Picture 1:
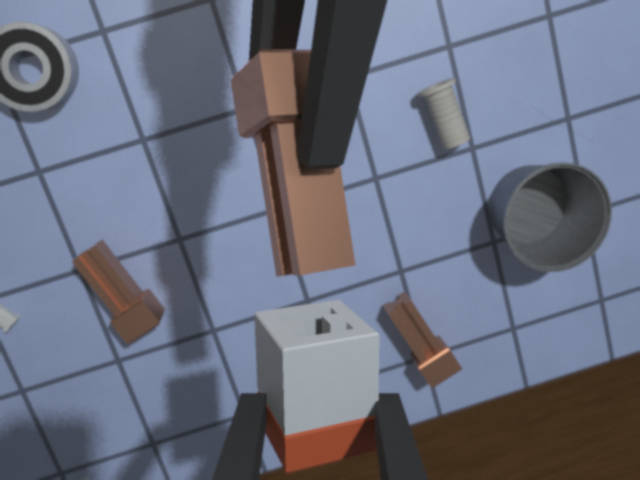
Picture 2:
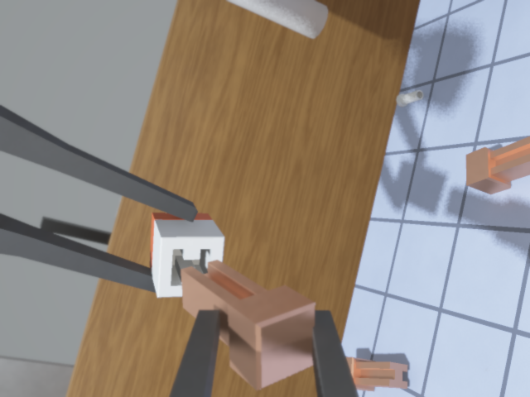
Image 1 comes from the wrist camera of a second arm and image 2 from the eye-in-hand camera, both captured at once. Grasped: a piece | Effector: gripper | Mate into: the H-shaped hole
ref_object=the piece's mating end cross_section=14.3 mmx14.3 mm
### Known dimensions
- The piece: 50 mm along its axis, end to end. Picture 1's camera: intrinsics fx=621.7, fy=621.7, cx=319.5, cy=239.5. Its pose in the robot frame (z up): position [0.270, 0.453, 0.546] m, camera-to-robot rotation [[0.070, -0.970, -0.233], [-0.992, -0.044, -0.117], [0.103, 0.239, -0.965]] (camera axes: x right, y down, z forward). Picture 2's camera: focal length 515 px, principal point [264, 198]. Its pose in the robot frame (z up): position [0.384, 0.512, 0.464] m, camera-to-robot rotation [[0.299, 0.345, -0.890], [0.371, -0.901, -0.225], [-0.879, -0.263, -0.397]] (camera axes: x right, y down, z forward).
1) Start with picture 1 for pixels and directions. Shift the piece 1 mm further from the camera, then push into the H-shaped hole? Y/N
No. That move goes the wrong way. Tilt the piece's tail end 8° to the right and 16° nearer to the camera, pivoting on its tip. Twist it 7° clockwise, as seen from its tail end. Shift the piece 1 mm nearer to the camera. Then guide it straight in.
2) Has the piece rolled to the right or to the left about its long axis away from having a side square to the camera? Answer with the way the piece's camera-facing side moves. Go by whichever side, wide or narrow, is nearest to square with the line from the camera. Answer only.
right
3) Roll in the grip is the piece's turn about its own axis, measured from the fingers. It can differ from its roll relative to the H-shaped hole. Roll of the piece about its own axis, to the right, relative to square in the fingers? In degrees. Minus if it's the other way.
1
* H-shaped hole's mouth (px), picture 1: [314, 321]
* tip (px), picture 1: [315, 271]
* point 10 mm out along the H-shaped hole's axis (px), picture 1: [313, 282]
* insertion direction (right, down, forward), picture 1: [0.01, 0.96, 0.27]
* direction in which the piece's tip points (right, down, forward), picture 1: [0.15, 0.99, 0.00]
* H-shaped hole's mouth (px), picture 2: [191, 267]
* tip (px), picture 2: [200, 283]
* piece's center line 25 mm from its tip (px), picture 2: [238, 311]
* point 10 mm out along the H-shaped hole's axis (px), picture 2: [196, 278]
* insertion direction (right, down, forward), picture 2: [-0.30, -0.26, 0.92]
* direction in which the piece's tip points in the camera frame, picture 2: [-0.58, -0.22, 0.79]
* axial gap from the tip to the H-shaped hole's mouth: 12 mm
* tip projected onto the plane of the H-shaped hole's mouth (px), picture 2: [194, 269]
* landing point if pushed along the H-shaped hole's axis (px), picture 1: [315, 319]
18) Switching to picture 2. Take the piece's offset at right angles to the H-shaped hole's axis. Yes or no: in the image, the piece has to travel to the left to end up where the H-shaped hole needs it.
Yes
